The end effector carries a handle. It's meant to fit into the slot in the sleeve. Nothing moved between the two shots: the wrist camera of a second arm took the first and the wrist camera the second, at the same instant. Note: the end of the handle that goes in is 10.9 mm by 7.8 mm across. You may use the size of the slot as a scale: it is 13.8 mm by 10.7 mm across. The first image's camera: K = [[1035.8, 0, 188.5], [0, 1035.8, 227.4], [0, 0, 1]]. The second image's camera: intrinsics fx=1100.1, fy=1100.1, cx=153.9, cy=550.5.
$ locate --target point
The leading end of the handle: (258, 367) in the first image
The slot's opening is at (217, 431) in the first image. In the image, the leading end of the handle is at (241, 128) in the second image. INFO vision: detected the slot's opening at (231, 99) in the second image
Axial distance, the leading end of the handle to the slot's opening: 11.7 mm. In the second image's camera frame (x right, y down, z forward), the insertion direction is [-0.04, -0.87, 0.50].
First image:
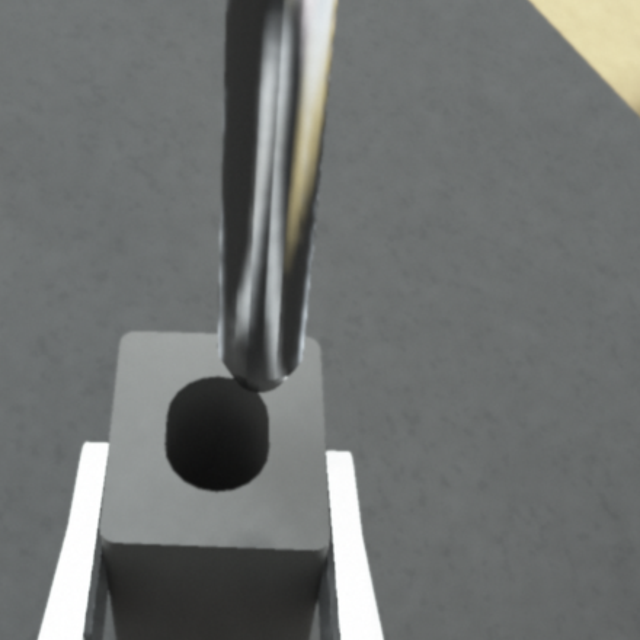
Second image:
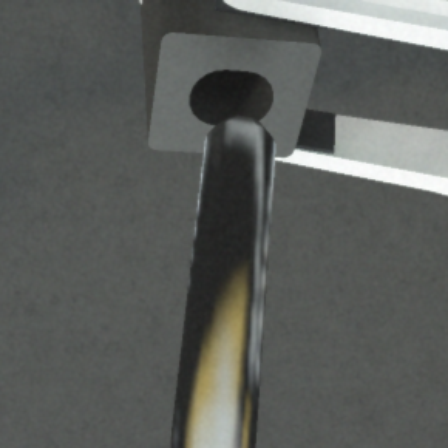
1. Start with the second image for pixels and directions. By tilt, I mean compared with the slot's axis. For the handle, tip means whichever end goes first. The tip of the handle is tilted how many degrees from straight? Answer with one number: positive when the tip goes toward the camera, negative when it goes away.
-2.2°

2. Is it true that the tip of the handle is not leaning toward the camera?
Yes

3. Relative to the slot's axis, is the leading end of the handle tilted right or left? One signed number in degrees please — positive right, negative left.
7.9

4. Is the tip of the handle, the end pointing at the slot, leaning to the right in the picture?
Yes

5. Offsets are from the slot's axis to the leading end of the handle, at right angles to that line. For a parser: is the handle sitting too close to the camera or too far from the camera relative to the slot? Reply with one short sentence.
It is too close to the camera.

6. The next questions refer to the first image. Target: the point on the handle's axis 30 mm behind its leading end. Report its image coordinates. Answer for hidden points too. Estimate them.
(275, 94)

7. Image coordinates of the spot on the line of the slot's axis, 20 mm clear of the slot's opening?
(220, 310)

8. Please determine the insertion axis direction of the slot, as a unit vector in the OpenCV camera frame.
[0.01, 0.68, 0.73]

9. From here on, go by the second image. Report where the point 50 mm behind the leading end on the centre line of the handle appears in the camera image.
(218, 381)

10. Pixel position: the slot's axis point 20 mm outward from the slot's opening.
(241, 185)

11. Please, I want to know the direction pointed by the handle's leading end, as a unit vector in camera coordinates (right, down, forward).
[0.10, -0.86, 0.51]

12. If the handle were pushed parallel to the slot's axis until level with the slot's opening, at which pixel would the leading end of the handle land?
(235, 79)

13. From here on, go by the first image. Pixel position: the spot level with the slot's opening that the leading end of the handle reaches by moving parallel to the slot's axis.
(253, 433)

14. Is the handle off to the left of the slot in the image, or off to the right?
It's off to the right.
